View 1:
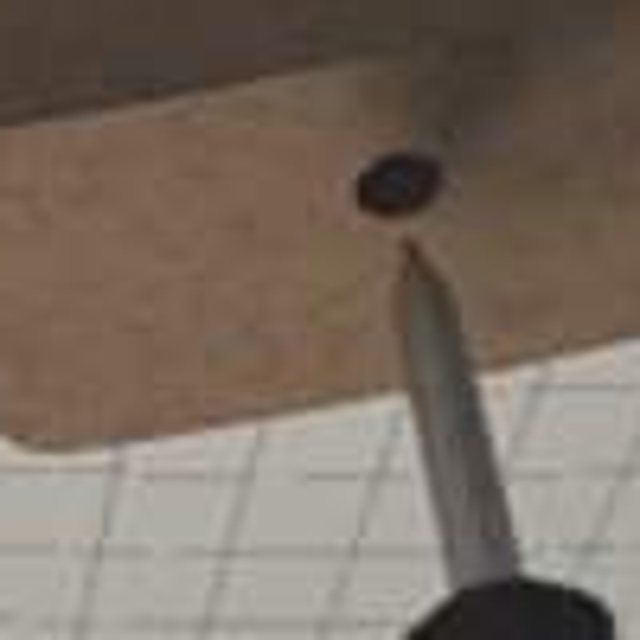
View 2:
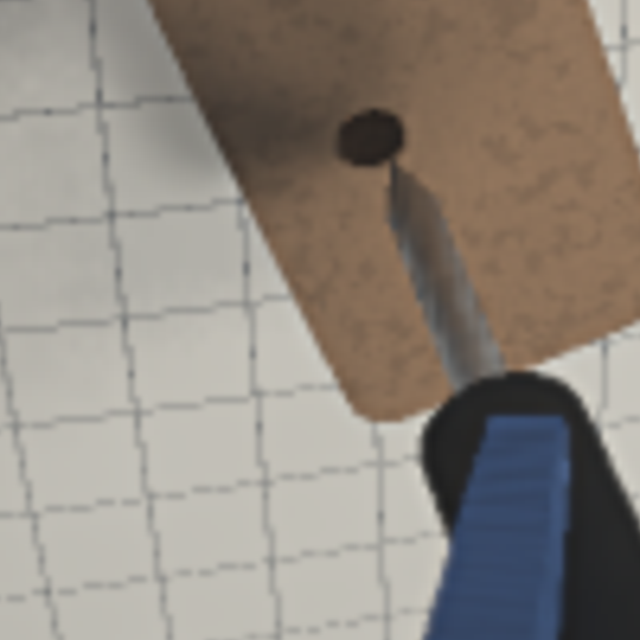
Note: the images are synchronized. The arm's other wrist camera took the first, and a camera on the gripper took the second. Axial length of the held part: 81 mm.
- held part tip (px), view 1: (407, 238)
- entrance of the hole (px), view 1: (399, 189)
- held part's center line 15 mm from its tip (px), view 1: (451, 426)
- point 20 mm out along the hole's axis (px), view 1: (459, 436)
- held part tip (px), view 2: (394, 164)
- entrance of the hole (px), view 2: (371, 141)
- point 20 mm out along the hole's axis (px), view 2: (435, 308)
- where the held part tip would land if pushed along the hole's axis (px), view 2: (384, 138)
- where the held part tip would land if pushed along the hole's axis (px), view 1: (397, 201)

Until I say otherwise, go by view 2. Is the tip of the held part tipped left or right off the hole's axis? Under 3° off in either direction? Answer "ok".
ok

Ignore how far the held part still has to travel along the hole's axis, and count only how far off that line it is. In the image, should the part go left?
Yes

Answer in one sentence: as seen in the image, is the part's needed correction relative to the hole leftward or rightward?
Its needed correction is leftward.

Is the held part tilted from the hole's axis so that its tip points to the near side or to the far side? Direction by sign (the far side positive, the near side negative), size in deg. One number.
0
